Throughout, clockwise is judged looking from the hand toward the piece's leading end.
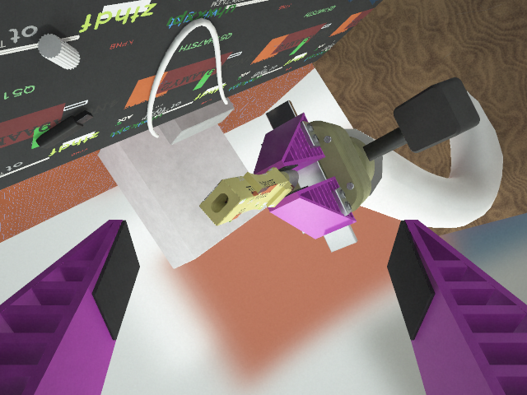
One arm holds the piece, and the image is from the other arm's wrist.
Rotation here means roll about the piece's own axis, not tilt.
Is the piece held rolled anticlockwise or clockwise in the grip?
clockwise
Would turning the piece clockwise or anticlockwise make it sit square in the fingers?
anticlockwise
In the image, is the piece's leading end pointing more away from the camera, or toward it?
toward
